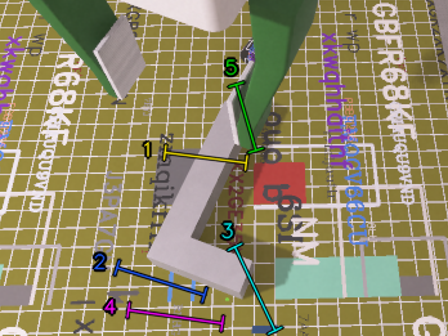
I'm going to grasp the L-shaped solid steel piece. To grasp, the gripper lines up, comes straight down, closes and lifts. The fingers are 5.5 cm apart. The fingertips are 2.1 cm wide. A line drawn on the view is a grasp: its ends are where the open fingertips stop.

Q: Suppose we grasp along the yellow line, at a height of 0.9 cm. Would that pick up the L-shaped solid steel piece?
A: Yes.
